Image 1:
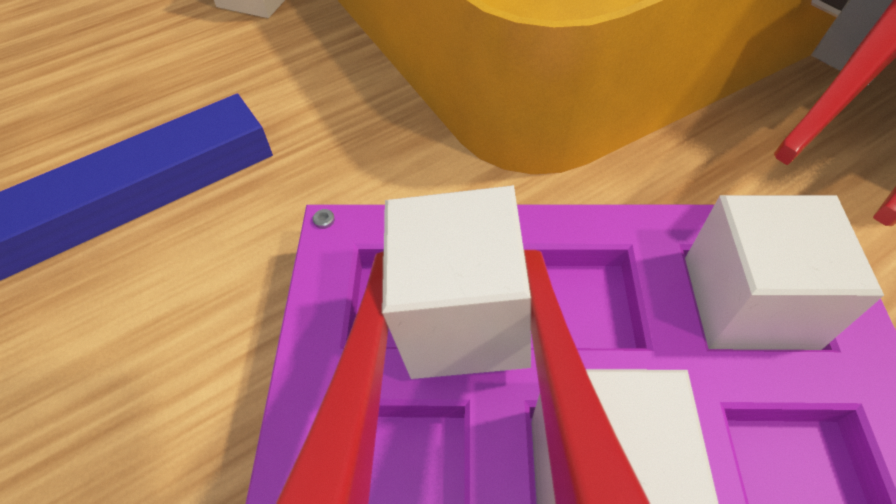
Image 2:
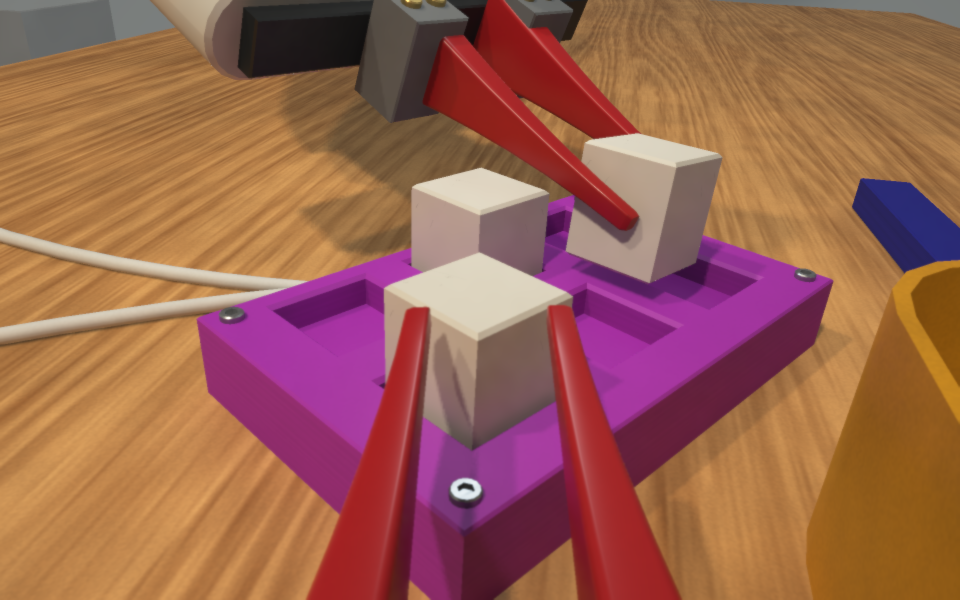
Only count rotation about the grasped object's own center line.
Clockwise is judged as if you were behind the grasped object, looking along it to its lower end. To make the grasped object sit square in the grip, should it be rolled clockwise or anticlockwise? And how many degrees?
3° clockwise
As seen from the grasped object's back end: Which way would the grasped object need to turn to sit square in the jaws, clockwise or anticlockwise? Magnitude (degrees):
3° clockwise
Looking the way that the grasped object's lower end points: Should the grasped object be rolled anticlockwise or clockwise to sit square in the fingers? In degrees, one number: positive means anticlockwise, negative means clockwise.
-3
